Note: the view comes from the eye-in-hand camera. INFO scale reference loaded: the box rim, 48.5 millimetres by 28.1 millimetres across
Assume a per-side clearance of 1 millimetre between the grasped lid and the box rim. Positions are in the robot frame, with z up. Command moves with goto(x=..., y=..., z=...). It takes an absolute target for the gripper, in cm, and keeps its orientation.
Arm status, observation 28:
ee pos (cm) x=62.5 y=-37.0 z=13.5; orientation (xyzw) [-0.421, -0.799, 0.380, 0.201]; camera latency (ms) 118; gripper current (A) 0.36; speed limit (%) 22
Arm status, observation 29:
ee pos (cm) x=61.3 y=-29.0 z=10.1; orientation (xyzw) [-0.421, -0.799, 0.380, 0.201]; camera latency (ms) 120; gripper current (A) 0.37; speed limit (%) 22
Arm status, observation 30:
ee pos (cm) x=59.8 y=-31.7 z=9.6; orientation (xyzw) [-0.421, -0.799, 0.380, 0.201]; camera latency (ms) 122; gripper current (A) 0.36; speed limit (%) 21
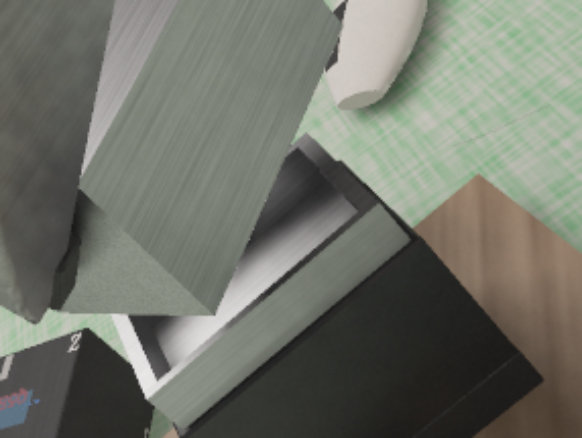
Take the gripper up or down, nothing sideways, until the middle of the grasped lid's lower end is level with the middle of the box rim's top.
goto(x=59.8, y=-31.7, z=7.9)
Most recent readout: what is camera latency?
122 ms
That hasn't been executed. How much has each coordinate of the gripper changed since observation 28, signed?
x=-2.7 y=5.3 z=-3.9
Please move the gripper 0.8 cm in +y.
goto(x=59.8, y=-30.9, z=9.6)
